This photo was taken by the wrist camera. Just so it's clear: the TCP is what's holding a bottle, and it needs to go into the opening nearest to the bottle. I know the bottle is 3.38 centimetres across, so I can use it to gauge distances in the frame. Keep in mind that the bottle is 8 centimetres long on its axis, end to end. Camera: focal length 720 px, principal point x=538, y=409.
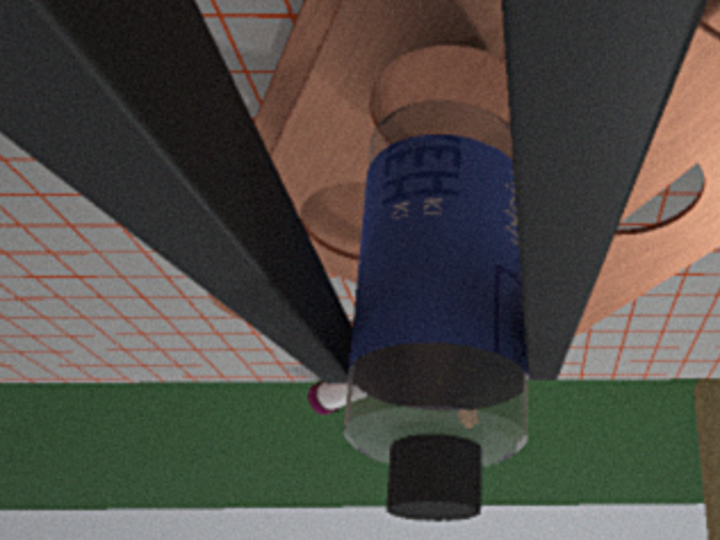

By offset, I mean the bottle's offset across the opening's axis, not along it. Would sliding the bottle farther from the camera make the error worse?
Yes

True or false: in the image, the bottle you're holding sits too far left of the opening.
True
